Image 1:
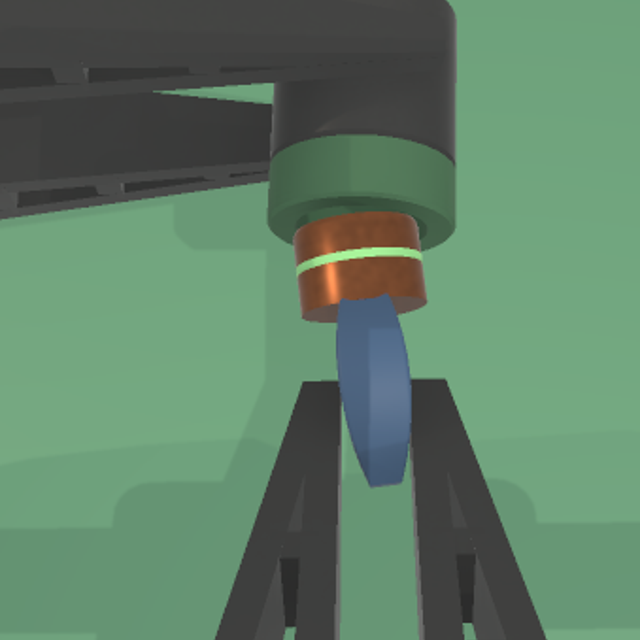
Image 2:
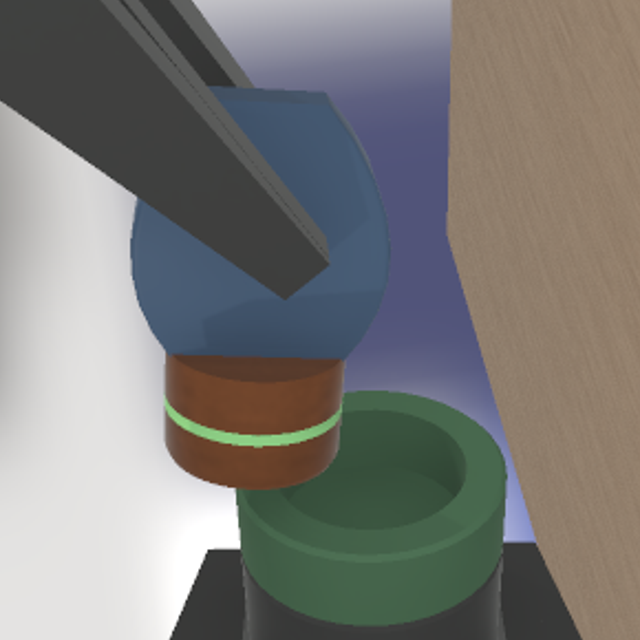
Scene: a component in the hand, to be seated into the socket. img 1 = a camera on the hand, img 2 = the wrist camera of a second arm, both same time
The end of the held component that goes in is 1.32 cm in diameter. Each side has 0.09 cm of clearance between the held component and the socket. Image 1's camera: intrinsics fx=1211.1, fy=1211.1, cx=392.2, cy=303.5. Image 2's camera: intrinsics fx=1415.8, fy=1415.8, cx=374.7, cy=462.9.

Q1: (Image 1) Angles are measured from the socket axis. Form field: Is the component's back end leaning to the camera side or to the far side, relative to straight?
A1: The back end leans 6° to the far side.

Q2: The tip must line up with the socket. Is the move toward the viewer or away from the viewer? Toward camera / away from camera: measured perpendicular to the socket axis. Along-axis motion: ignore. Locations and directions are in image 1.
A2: away

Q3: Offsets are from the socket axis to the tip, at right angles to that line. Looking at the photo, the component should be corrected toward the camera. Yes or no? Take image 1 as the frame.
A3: No

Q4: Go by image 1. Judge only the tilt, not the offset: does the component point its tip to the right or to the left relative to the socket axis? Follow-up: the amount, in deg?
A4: left, 8°

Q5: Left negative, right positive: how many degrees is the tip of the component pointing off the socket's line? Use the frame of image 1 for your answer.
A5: -8°

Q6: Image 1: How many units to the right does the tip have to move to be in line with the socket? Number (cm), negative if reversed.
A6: +0.07

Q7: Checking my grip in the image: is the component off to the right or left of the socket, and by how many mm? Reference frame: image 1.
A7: Left, 0.7 mm
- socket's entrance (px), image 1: (361, 229)
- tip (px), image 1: (354, 227)
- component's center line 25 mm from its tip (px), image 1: (383, 465)
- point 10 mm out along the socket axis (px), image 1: (359, 314)
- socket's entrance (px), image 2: (370, 466)
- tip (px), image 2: (251, 447)
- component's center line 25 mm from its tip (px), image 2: (265, 125)
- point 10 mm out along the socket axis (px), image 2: (368, 361)
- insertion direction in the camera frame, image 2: [0.01, 0.78, 0.62]
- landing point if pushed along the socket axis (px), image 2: (254, 479)
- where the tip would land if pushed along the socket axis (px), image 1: (355, 200)
